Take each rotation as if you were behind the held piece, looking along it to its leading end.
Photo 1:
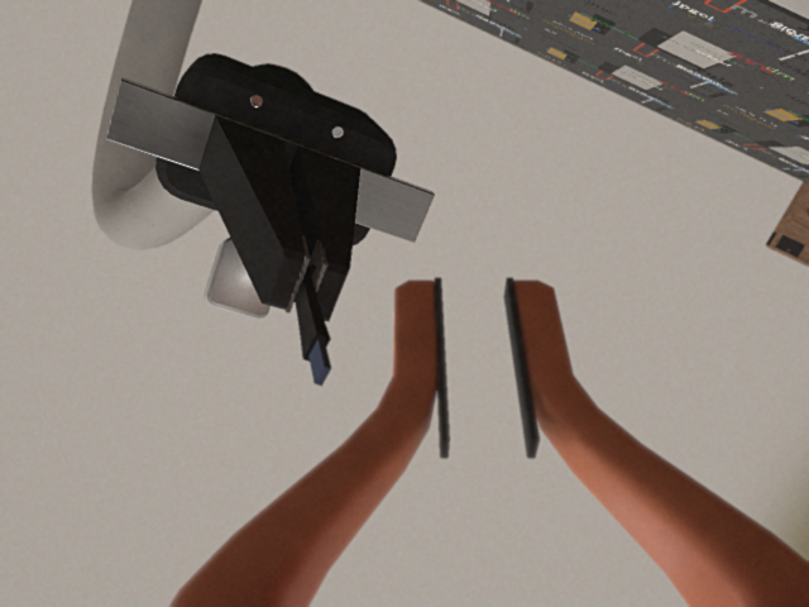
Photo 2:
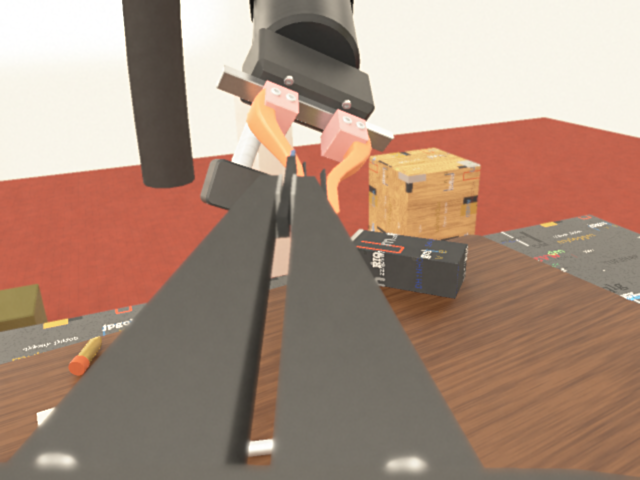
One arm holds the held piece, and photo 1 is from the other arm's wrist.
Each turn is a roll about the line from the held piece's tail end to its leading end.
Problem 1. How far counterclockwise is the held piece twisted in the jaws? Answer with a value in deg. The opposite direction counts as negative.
6
